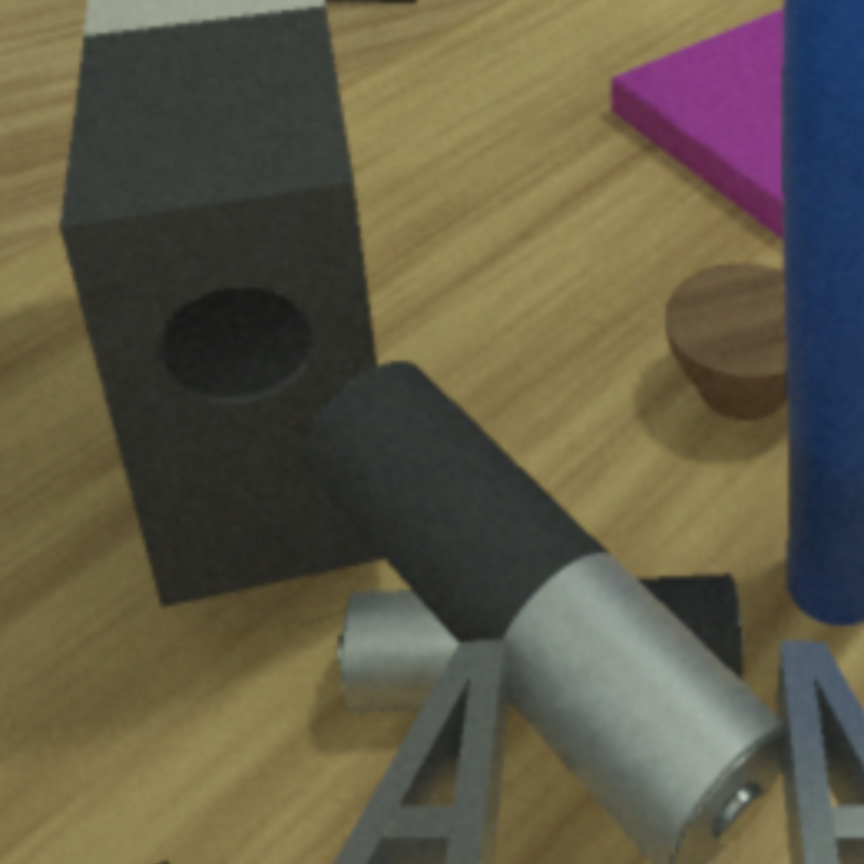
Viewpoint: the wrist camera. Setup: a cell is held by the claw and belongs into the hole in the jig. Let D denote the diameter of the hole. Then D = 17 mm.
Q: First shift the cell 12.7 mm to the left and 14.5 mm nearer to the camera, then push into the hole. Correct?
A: No. That move goes the wrong way. Swing the cell's tail end 28.2° to the left and 3.1° nearer to the camera, pivoting on its leading end. Move the cell 12.7 mm to the left and 14.5 mm further from the camera. Then push it straight in.

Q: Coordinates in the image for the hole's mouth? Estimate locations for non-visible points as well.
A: [236, 347]

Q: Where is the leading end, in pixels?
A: [365, 419]

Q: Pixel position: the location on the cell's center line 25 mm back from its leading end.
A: [527, 590]

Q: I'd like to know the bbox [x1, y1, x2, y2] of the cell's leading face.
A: [302, 358, 424, 480]

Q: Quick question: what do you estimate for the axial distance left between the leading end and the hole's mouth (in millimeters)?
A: 29.0

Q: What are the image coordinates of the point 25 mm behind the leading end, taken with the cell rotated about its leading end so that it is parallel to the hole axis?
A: [396, 636]

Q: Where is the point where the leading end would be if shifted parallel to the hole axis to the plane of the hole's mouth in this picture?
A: [339, 237]

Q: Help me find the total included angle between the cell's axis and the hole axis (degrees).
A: 28.3
